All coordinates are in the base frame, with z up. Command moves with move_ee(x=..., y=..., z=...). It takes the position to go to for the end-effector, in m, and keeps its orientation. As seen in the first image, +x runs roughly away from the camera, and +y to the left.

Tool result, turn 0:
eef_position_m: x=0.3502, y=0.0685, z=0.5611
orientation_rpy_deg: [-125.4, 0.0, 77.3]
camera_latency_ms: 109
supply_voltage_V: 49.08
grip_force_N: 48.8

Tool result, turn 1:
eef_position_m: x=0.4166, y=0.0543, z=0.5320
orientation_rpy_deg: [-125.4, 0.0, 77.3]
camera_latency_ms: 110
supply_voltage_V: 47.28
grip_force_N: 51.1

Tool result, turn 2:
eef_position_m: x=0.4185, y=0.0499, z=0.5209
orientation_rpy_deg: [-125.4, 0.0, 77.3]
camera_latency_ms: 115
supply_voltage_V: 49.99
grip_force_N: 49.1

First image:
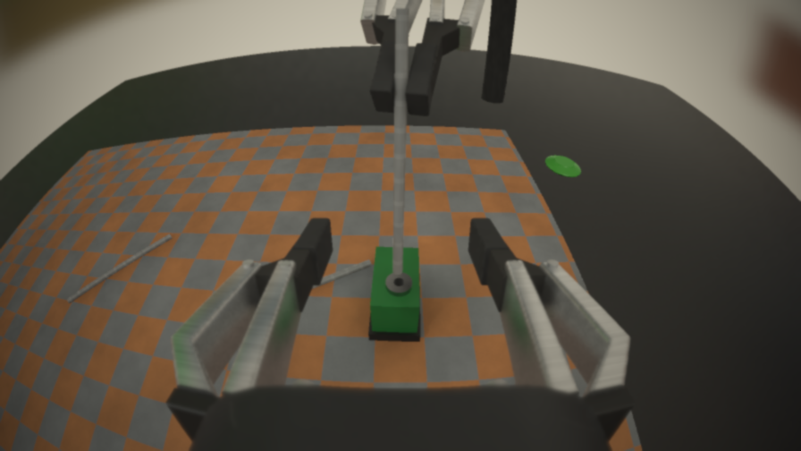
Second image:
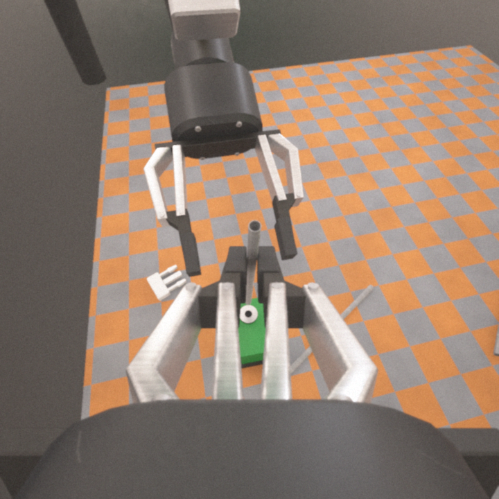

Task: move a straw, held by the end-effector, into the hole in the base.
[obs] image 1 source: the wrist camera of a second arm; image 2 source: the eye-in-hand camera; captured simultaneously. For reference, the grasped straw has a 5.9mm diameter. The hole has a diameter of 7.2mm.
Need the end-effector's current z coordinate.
0.5209 m
